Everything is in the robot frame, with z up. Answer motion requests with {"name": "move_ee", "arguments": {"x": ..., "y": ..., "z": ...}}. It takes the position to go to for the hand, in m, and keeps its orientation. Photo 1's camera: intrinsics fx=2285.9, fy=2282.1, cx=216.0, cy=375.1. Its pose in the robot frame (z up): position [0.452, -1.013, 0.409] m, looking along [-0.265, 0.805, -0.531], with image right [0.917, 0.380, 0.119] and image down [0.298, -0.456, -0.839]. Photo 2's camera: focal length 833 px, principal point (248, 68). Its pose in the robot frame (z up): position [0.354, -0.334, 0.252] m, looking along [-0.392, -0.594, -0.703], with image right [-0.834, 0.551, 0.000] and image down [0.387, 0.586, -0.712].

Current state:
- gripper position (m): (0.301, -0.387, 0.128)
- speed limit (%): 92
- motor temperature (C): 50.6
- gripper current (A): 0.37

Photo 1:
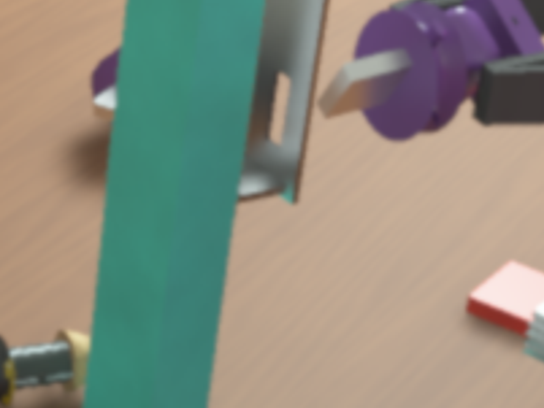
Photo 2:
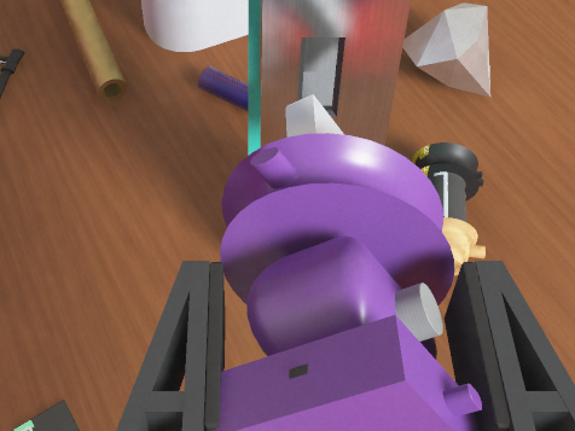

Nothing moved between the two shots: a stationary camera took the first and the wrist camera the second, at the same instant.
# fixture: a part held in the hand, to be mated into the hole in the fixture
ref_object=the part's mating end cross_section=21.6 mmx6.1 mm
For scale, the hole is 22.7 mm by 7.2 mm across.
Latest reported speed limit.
92%
